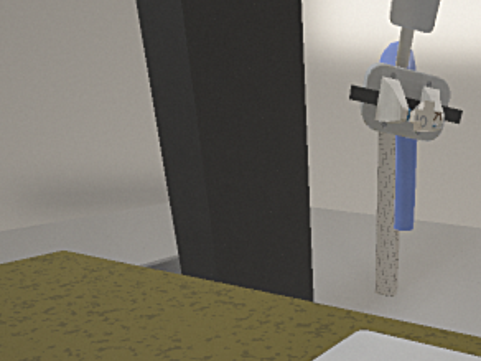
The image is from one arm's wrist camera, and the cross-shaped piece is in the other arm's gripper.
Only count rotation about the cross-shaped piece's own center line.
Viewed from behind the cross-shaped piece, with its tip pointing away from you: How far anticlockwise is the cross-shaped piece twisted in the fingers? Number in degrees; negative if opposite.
-5.5
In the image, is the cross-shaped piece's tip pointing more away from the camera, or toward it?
Toward
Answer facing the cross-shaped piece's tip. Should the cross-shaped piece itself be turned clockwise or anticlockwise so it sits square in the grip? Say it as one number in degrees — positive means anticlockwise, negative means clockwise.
-5.5
